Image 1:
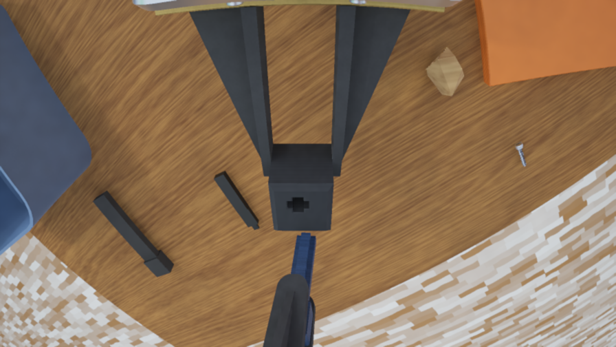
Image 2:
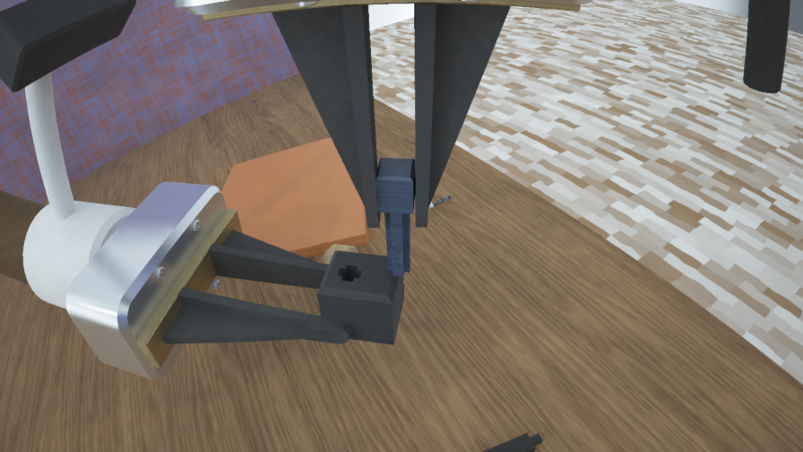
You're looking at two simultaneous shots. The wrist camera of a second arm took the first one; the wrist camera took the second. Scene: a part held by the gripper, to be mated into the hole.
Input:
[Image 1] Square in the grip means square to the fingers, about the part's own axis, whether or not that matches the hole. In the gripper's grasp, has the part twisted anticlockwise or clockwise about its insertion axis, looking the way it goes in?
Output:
Clockwise

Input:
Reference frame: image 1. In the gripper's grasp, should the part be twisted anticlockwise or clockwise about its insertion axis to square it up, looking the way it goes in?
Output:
Anticlockwise

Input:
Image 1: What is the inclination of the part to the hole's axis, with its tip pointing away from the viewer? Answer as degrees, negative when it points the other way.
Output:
0

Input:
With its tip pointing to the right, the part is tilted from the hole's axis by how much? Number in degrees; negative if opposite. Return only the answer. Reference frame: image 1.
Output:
6

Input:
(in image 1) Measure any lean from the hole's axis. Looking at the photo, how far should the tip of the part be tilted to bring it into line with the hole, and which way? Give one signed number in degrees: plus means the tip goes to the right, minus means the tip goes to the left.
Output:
-6°

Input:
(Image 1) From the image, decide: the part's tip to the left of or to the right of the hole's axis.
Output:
Right

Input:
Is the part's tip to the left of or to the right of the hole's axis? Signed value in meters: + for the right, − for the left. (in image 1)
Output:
0.0040

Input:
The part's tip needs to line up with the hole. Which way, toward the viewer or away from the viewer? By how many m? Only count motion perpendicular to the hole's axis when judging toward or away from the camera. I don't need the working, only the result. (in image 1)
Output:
0.0194 m toward

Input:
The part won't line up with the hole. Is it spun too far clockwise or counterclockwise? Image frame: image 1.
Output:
It's spun 4° too far counterclockwise.

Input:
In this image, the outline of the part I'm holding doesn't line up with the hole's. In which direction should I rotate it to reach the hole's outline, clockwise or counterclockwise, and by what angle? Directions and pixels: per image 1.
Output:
Clockwise, 4°.

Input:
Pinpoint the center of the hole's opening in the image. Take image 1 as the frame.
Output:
(298, 205)

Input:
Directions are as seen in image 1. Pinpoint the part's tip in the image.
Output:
(306, 238)

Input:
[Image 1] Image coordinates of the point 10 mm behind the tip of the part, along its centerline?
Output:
(304, 256)

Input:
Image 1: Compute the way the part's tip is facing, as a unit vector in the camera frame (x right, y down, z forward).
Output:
[0.10, -0.69, 0.72]

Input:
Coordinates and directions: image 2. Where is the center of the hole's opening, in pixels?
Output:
(349, 272)

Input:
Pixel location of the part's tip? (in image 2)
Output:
(399, 268)

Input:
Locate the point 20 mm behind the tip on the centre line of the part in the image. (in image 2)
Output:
(398, 231)

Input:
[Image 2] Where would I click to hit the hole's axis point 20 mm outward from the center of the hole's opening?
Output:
(345, 233)

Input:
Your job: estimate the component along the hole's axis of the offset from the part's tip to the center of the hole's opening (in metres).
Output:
0.0023

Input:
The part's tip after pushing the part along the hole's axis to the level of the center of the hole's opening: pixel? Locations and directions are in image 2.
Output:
(399, 272)

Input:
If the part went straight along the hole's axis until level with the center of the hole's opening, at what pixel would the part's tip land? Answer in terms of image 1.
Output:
(306, 234)
